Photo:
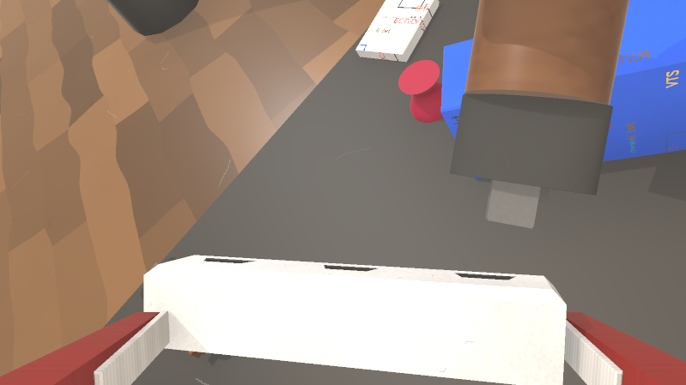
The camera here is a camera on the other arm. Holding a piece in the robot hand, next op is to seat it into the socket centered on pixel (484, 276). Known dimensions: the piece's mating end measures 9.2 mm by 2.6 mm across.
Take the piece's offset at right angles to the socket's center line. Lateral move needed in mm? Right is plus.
-4 mm
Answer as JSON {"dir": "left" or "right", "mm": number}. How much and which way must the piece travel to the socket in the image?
{"dir": "left", "mm": 4}
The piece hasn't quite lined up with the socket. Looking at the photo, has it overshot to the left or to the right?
It has overshot to the right.
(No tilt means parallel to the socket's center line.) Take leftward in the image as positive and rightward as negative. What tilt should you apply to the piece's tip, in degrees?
-7°
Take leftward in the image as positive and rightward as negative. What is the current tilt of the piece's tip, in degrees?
7°
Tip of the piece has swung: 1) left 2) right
1
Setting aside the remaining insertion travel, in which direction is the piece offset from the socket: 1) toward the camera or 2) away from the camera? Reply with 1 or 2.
1
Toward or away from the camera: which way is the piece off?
Toward the camera
